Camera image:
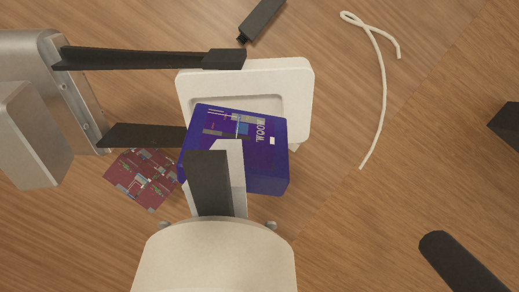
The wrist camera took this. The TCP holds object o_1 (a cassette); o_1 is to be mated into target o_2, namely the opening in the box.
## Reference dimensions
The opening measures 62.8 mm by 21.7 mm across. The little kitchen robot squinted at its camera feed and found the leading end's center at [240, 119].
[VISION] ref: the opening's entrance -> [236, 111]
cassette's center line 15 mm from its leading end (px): [238, 135]
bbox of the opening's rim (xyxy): [187, 94, 282, 126]
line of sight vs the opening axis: 31 degrees
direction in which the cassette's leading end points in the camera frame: [0.04, -0.74, 0.67]
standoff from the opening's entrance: 0.96 cm
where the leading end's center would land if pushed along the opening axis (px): [241, 111]
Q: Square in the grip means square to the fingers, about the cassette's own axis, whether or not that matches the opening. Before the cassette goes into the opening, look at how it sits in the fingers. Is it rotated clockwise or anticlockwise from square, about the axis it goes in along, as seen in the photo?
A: It's rotated clockwise from square.
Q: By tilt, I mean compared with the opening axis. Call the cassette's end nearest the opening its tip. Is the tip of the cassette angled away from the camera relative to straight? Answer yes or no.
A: no
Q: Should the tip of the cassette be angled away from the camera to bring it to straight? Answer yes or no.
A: yes
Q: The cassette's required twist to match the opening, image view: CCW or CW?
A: CCW
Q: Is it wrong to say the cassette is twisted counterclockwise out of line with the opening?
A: Yes
